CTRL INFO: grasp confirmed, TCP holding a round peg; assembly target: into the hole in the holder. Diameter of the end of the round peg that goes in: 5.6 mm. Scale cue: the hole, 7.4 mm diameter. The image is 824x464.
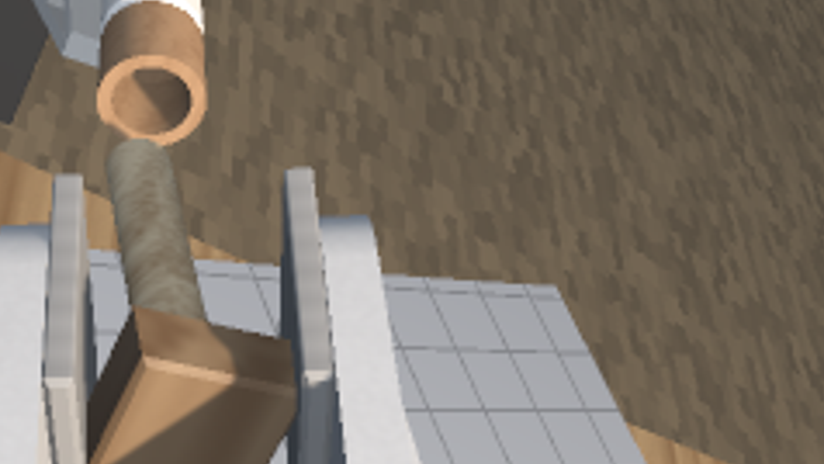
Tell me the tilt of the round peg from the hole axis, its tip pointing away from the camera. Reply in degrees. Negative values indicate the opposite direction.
1
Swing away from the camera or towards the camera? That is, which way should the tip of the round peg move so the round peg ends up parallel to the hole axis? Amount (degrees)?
1° towards
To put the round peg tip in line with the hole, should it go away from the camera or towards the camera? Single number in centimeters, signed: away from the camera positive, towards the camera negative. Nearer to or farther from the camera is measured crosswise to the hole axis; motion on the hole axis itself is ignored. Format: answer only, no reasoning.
-0.01
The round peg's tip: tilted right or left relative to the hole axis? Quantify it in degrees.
7° left
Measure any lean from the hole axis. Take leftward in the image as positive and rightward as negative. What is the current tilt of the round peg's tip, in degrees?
7°
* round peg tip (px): (137, 163)
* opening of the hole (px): (151, 101)
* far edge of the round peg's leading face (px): (137, 190)
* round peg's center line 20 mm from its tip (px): (167, 309)
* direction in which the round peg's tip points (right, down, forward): [-0.14, -0.45, 0.88]
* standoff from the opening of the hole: 0.98 cm
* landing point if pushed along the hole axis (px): (138, 102)
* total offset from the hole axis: 0.12 cm
